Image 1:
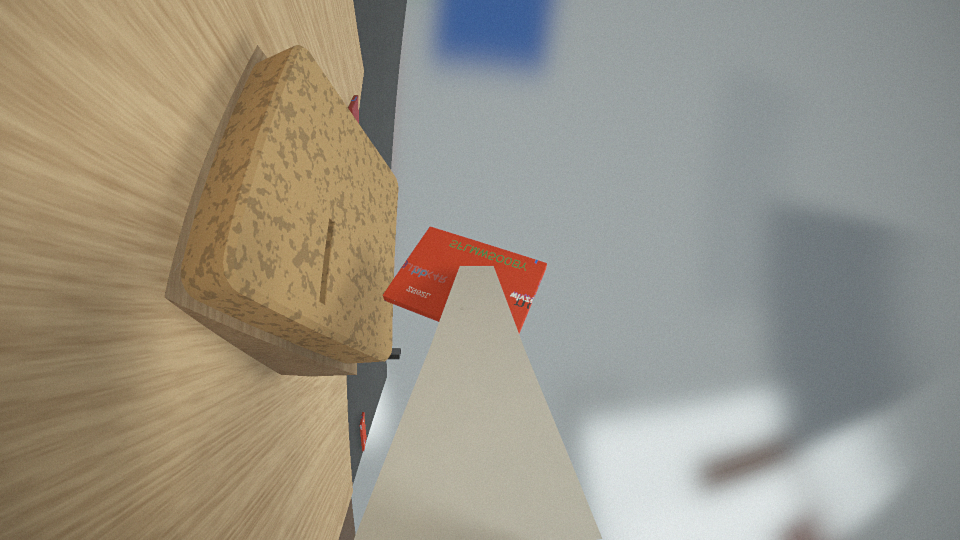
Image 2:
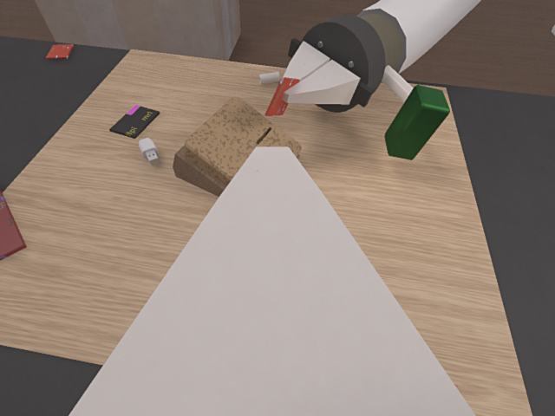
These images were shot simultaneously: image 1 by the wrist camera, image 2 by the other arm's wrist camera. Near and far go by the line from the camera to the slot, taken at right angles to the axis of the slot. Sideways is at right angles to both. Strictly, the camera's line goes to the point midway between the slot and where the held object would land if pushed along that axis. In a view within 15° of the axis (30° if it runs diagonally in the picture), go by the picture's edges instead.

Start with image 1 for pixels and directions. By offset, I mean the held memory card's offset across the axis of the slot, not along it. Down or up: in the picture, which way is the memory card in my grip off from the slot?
down
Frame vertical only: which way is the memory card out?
Toward the bottom
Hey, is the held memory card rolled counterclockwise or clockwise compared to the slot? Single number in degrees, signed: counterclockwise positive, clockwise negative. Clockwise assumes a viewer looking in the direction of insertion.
-18
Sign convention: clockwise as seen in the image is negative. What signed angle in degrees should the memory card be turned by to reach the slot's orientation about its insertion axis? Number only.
18
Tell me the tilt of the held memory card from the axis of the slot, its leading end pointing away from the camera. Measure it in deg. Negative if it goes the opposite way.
6
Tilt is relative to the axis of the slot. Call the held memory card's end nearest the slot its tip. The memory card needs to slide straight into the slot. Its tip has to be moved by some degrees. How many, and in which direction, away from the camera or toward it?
6 degrees, toward the camera.
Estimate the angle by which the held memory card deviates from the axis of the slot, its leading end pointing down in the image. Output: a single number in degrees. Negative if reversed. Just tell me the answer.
-26
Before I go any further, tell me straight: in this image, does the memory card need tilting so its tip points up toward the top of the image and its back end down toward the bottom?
No
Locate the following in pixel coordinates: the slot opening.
(327,259)
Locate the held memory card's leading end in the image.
(407,261)
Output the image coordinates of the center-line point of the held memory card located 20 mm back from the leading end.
(482,287)
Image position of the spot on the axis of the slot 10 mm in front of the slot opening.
(359,253)
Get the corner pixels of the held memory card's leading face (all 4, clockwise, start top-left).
(429,226), (430,231), (383,300), (381,295)
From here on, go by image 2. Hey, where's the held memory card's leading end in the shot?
(273,115)
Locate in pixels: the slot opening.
(264,135)
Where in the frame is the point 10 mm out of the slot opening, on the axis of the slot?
(268,128)
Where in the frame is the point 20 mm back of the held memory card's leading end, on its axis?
(284,92)
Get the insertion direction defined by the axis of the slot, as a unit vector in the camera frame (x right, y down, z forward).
[-0.37, 0.40, 0.84]
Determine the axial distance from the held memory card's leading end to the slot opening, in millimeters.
23
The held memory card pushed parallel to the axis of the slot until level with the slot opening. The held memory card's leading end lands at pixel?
(264,132)
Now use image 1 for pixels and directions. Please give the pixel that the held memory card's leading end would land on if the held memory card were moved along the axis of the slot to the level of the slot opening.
(329,273)
